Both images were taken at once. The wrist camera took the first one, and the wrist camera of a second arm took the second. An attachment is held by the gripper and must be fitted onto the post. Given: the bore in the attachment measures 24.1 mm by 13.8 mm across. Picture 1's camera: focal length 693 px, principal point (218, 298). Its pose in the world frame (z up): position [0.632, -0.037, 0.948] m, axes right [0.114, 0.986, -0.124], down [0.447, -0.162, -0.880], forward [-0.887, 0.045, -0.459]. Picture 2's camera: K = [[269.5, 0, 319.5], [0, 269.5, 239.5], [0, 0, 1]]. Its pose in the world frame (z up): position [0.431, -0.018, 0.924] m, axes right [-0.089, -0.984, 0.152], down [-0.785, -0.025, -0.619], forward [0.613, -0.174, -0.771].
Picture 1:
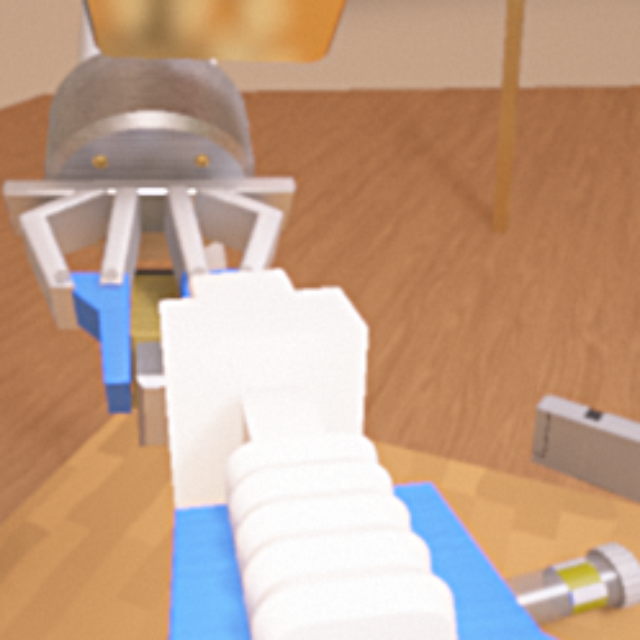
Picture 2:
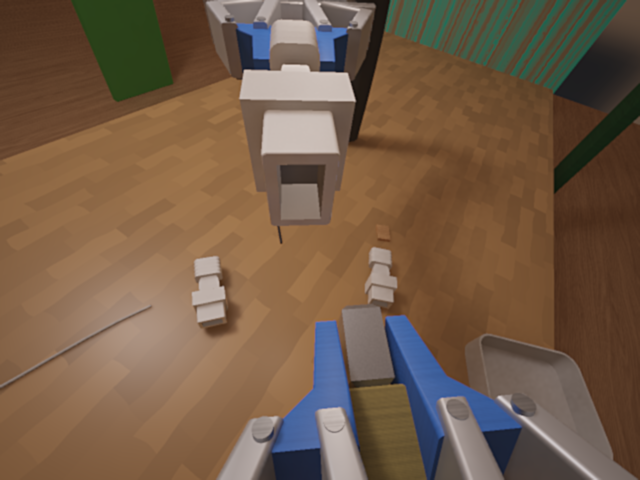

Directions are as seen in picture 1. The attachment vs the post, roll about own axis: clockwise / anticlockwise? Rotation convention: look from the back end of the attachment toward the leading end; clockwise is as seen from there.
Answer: anticlockwise
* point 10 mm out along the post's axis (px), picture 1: (161, 435)
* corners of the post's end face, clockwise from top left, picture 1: (143, 386), (175, 385), (176, 443), (145, 445)
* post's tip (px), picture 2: (355, 314)
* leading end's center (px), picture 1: (238, 337)

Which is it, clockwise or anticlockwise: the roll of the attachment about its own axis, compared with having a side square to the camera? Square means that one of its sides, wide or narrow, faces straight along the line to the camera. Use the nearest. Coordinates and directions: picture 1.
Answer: clockwise
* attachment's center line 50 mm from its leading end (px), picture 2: (296, 108)
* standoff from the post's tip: 0.027 m

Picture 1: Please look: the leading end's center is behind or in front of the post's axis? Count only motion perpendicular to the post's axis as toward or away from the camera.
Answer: in front

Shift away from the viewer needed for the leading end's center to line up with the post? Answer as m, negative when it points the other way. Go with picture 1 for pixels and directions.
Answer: 0.035

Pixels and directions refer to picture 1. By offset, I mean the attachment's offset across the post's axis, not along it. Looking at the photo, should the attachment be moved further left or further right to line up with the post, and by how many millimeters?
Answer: Further left, 23 mm

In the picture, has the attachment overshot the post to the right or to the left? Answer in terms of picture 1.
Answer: It has overshot to the right.
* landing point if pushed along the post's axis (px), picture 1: (225, 292)
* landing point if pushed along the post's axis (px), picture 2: (305, 270)
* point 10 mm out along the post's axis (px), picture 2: (351, 289)
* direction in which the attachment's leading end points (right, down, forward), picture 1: [-0.11, -0.39, 0.92]
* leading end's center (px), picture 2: (301, 195)
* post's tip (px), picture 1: (160, 415)
